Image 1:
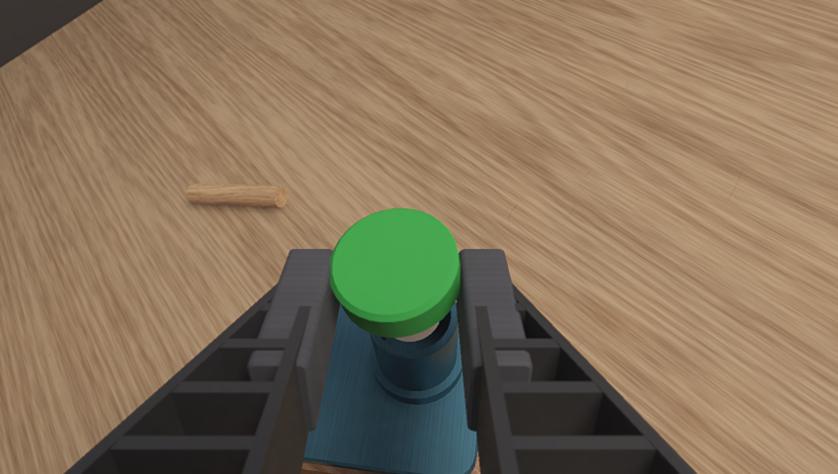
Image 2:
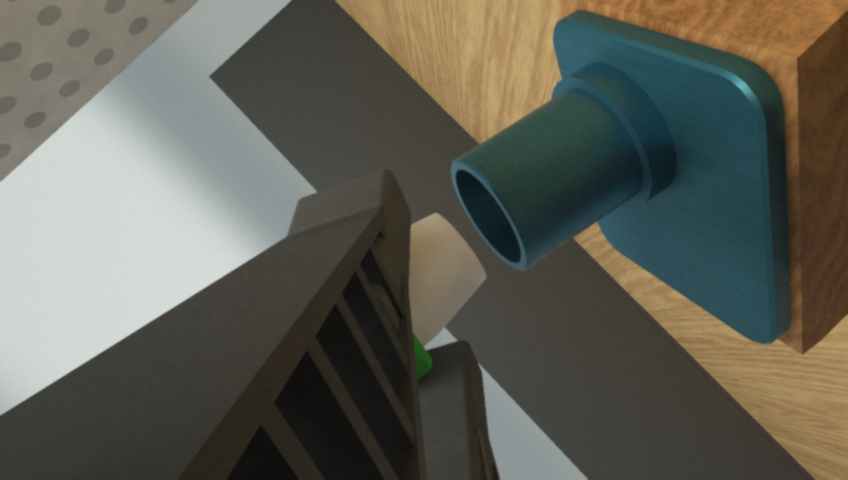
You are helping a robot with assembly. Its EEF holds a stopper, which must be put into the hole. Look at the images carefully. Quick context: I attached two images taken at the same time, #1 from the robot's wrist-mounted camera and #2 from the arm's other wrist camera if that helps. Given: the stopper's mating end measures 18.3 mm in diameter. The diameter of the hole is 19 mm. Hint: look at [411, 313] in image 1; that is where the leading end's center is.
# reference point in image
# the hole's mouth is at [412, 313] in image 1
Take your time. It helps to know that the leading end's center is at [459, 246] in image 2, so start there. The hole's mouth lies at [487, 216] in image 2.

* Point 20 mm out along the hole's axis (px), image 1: [407, 273]
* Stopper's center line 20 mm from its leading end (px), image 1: [396, 270]
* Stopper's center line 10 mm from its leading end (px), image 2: [412, 283]
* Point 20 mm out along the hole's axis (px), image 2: [390, 279]
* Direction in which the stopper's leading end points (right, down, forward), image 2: [0.78, -0.61, 0.14]
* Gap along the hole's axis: 7.6 mm
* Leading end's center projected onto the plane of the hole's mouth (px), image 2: [496, 221]
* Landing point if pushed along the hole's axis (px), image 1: [413, 327]
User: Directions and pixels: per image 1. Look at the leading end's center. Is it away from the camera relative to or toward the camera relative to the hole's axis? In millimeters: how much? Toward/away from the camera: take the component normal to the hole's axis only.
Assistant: Toward, 3.5 mm
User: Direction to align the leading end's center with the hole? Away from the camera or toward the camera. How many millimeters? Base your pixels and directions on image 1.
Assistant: Away, 3.5 mm
